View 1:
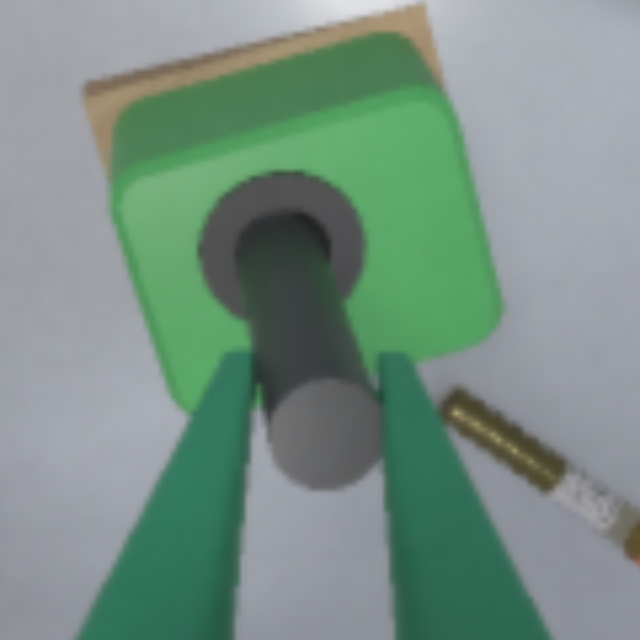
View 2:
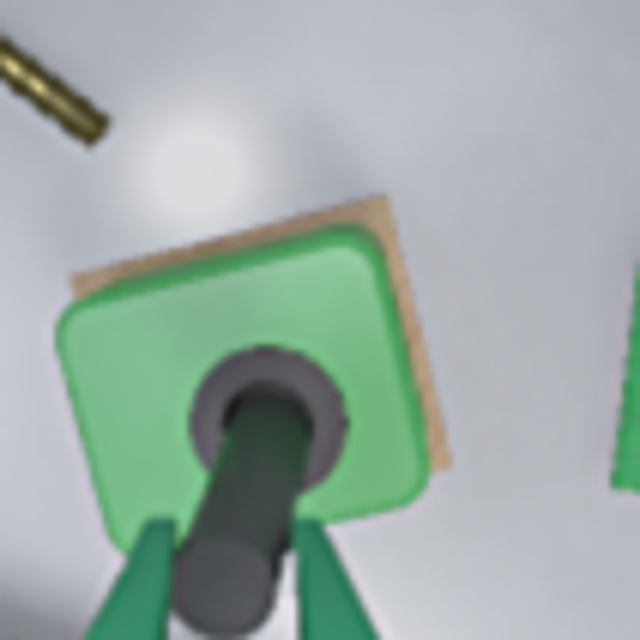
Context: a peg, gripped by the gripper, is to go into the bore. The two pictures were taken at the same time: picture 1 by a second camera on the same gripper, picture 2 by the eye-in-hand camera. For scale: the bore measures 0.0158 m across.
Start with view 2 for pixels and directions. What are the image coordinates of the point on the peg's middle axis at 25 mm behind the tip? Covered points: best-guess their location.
(255, 484)
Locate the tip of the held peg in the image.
(270, 433)
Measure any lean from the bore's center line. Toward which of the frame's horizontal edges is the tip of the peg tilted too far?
Toward the top edge
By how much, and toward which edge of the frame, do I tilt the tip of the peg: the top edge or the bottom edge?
6° toward the bottom edge
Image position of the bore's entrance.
(267, 425)
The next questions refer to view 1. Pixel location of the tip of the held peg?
(279, 257)
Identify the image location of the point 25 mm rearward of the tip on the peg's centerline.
(294, 313)
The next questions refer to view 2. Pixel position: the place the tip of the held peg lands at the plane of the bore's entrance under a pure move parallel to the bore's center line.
(272, 430)
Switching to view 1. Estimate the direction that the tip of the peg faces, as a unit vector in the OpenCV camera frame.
[-0.10, -0.21, 0.97]
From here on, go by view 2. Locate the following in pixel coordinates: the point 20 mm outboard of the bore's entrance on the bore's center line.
(255, 452)
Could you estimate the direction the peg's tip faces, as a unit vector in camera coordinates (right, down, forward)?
[0.13, -0.18, 0.97]
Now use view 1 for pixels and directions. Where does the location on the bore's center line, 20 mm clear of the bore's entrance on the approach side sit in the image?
(295, 308)
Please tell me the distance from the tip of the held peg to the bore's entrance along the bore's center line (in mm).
3.0
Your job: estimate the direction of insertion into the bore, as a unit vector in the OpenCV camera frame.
[-0.10, -0.30, 0.95]
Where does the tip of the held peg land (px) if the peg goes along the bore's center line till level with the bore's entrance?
(278, 249)
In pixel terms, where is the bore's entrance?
(283, 253)
